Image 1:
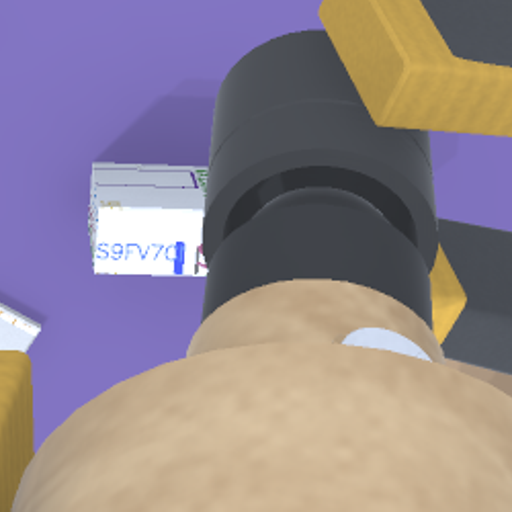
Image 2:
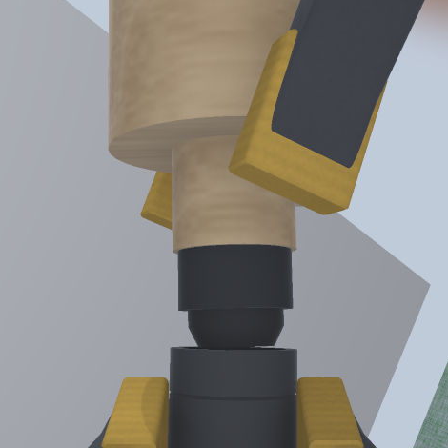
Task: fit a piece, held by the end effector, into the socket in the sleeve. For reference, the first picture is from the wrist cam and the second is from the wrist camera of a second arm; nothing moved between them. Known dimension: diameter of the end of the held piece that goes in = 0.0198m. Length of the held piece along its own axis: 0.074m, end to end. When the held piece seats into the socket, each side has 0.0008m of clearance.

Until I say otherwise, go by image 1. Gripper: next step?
It's lined up and straight, so slide it straight in.
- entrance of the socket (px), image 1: [320, 243]
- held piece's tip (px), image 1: [319, 242]
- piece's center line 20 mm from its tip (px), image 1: [315, 378]
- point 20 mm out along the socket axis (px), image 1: [319, 375]
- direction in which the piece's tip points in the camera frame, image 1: [0.01, -0.56, 0.83]
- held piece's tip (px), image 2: [236, 346]
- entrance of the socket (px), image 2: [233, 348]
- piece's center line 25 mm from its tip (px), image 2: [234, 225]
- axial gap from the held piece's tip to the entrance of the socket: 0.4 mm
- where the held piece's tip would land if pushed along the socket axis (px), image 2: [236, 348]
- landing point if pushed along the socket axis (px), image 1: [319, 239]
